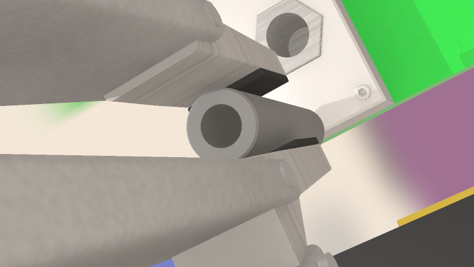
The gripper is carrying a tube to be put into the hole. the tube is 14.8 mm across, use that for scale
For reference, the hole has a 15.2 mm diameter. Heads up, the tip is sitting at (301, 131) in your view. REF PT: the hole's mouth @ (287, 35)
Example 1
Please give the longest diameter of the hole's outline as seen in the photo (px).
45 px
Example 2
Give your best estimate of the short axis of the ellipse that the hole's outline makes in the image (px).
42 px
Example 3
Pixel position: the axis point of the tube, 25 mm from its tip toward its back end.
(280, 130)
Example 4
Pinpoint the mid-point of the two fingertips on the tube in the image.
(269, 126)
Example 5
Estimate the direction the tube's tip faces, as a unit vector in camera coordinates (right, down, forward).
[0.26, 0.06, 0.96]
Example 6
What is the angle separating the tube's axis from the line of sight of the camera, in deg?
13°
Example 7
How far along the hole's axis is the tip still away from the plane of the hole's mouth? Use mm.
9 mm
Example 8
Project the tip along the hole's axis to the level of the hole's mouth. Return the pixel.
(308, 131)
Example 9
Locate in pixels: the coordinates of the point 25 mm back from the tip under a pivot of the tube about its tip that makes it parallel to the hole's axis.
(277, 133)
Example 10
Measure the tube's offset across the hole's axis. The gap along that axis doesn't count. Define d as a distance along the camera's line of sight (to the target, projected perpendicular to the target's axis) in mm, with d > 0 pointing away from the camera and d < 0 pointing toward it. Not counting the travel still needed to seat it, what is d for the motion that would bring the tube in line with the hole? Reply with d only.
16
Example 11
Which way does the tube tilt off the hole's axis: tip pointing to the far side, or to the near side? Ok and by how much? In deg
Far side, 1°
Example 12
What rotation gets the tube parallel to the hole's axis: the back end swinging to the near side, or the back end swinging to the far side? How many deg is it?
Far side, 1°
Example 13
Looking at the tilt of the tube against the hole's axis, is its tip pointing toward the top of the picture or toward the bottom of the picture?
Down
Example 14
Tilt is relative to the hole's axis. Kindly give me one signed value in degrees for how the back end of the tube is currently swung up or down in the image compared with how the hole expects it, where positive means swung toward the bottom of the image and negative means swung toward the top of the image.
-2°
